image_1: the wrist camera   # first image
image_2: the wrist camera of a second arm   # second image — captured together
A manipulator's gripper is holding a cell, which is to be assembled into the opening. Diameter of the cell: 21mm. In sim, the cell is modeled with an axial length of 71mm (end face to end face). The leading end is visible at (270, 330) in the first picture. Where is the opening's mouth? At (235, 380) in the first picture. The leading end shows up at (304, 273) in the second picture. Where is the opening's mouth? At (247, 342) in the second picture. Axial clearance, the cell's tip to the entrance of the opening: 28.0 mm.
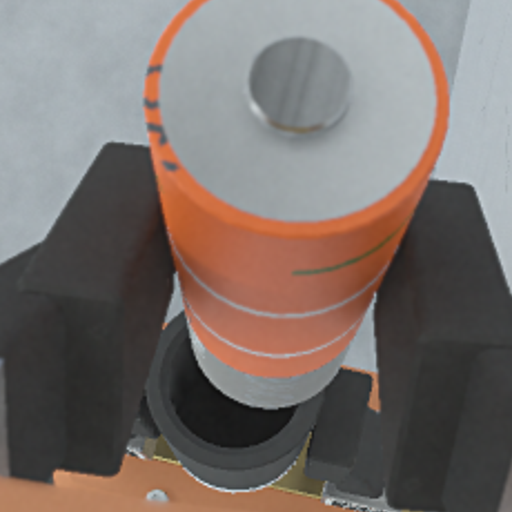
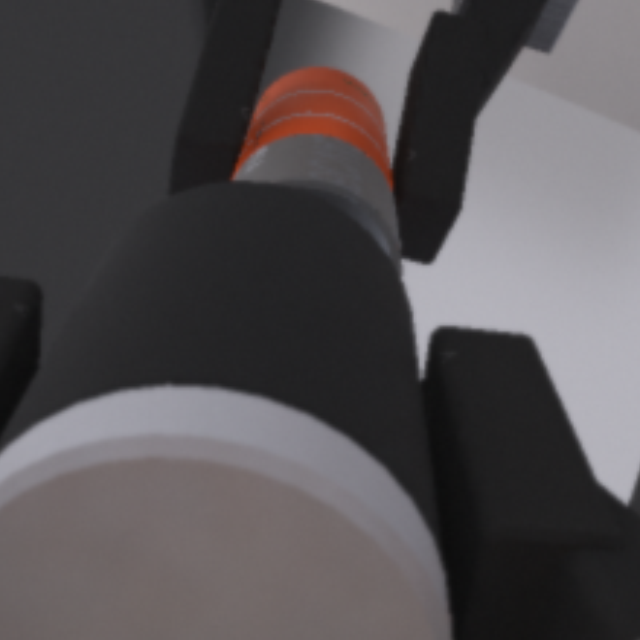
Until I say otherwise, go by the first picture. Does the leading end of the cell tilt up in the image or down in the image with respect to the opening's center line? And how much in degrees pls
0 degrees
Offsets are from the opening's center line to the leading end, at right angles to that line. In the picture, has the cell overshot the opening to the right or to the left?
It has overshot to the right.
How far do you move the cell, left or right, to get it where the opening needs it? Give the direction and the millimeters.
4.8 mm left
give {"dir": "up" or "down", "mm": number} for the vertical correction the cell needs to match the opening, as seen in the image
{"dir": "down", "mm": 1.7}
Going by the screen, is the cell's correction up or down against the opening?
The correction is down on the screen.
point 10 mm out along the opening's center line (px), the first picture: (234, 368)
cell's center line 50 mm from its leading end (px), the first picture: (285, 196)
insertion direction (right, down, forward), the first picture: [-0.08, 0.36, 0.93]
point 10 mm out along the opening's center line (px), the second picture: (255, 302)
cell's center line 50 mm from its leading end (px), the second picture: (315, 162)
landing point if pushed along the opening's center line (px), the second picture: (293, 376)
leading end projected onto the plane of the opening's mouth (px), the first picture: (265, 371)
